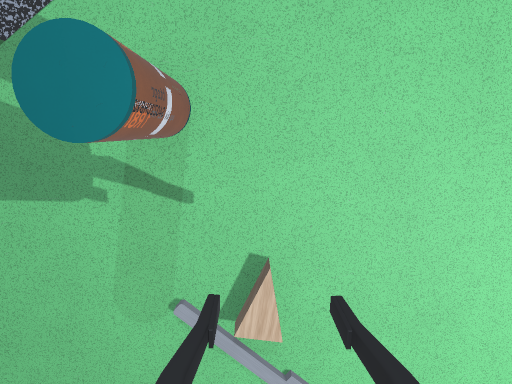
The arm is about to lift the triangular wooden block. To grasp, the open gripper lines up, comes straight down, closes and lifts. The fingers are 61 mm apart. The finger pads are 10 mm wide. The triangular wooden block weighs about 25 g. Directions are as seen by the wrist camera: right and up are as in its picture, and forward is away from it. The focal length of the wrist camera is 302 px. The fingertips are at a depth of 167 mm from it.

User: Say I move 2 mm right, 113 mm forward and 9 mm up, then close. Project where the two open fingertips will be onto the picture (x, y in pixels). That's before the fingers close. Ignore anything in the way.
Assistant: (236, 247) and (302, 248)

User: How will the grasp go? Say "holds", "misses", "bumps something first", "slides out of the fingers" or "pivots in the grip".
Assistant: misses
